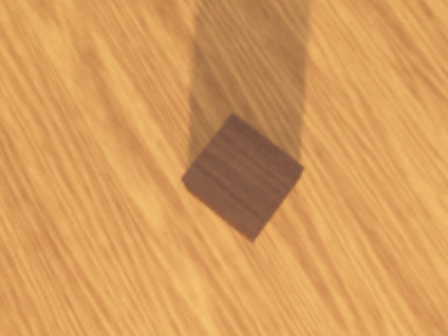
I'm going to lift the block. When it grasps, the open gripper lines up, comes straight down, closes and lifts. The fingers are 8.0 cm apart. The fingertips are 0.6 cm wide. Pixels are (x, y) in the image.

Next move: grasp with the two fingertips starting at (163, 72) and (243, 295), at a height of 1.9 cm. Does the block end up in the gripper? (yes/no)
no
